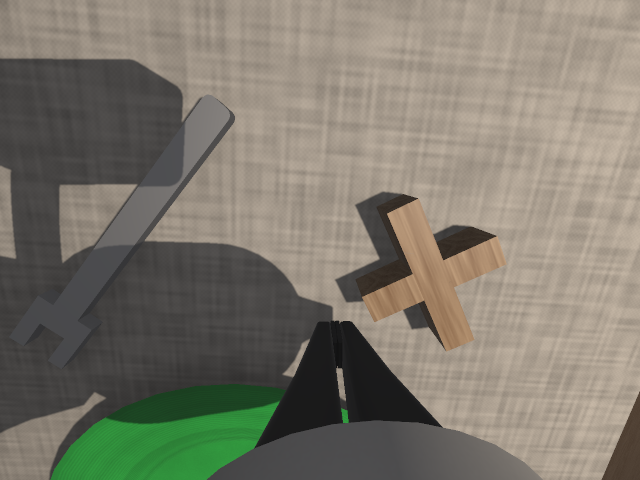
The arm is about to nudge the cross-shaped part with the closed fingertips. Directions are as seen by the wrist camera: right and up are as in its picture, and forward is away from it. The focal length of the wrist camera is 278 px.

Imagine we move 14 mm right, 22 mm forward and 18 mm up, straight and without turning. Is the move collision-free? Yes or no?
No

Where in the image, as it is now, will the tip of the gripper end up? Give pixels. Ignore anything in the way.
[356, 289]

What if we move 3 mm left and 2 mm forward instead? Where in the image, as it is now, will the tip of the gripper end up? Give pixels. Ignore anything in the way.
[328, 331]
